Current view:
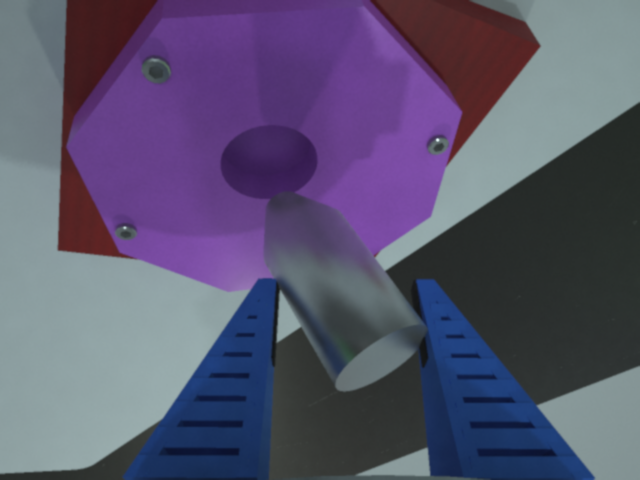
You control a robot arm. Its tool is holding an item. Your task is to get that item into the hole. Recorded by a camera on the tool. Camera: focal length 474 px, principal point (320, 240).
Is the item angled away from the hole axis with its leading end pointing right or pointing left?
left
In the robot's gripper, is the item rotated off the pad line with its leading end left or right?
left
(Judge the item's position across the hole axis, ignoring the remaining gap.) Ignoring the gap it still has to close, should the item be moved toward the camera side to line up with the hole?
Yes
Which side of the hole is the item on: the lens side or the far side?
the far side
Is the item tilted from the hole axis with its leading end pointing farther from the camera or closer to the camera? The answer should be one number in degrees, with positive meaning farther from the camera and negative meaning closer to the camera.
-2
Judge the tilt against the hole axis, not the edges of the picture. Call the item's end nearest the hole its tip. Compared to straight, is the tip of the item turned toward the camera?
Yes
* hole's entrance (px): (269, 165)
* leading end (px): (281, 204)
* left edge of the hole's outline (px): (221, 171)
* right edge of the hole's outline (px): (317, 158)
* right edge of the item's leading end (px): (297, 198)
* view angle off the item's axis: 51°
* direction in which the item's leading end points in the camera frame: [-0.47, -0.69, 0.54]
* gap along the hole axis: 8.8 mm
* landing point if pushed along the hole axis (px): (278, 182)
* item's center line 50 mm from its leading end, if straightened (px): (309, 380)
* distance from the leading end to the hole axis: 7.1 mm
